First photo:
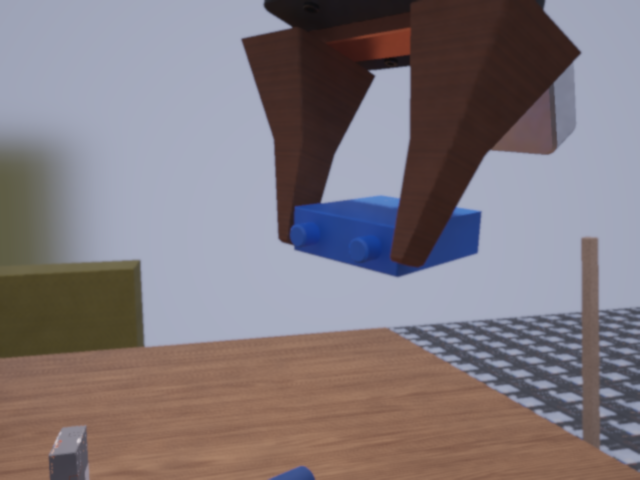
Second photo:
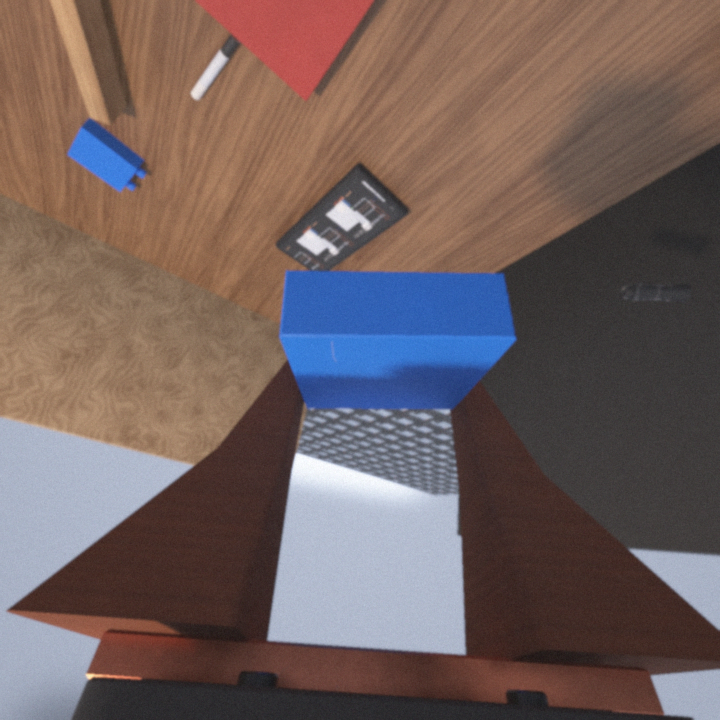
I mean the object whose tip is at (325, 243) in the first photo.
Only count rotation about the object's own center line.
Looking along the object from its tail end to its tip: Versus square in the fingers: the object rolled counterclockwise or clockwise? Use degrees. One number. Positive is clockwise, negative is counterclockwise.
-4
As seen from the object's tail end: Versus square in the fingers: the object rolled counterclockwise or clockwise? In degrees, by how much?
Counterclockwise, 4°
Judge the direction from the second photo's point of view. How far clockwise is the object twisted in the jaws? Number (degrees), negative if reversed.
-4
